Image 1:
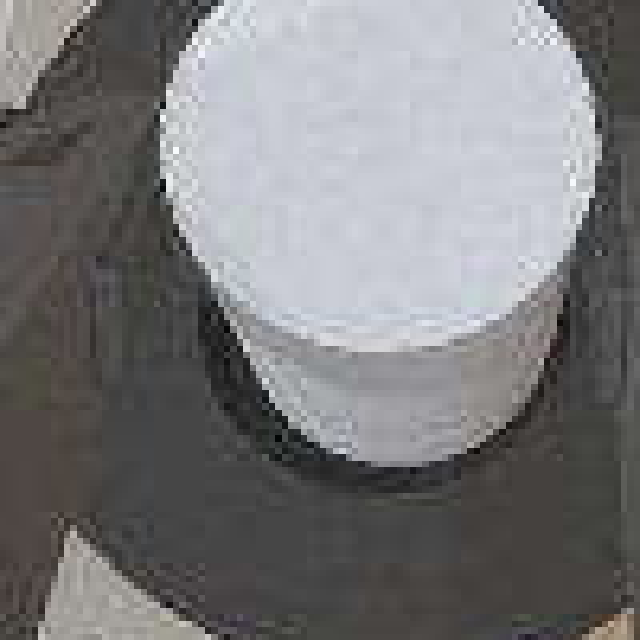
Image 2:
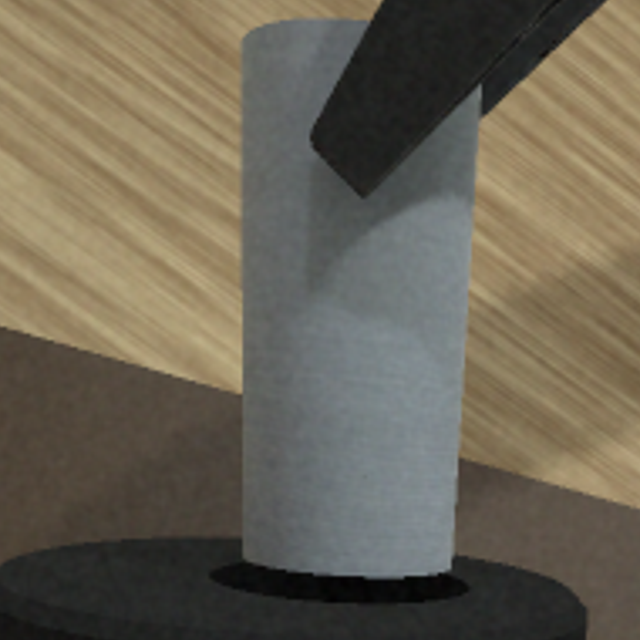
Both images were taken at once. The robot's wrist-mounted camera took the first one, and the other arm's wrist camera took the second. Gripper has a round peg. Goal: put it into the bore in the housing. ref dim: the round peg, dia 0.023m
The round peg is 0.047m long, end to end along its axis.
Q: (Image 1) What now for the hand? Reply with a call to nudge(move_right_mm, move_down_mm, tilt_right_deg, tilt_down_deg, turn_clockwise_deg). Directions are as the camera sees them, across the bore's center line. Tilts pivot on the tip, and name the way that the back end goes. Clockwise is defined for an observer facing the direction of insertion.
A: nudge(-1.2, -0.7, 0, 0, 0)

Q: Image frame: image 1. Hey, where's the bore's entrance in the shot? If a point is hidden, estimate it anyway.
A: (386, 311)

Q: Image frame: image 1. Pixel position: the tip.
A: (401, 315)

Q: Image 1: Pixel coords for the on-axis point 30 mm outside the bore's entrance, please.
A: (369, 214)

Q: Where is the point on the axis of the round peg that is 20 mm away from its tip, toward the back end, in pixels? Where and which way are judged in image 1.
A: (395, 256)

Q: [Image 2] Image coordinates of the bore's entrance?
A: (341, 579)

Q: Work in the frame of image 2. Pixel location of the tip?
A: (348, 560)

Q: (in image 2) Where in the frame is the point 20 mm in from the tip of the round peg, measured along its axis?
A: (354, 367)

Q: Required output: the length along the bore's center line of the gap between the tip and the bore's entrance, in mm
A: 2.0

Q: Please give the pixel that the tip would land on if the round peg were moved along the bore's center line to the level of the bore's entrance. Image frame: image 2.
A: (347, 577)

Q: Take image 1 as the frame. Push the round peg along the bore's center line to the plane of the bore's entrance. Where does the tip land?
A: (402, 320)

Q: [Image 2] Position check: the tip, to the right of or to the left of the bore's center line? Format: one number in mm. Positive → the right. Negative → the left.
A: 0.7

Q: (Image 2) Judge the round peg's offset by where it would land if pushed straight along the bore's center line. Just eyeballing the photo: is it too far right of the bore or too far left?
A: It's too far right.
